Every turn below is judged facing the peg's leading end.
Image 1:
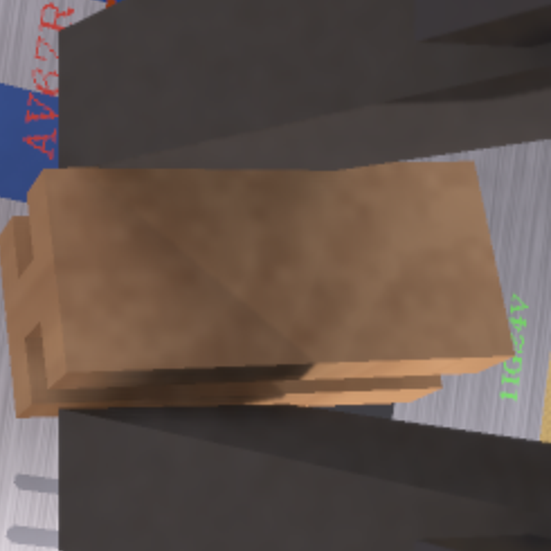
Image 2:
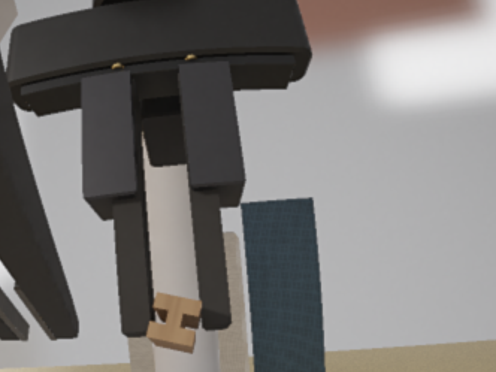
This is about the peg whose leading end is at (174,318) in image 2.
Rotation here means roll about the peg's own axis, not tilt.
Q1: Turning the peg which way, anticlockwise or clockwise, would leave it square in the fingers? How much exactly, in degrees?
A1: Anticlockwise, 17°
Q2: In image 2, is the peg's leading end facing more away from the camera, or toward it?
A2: Toward
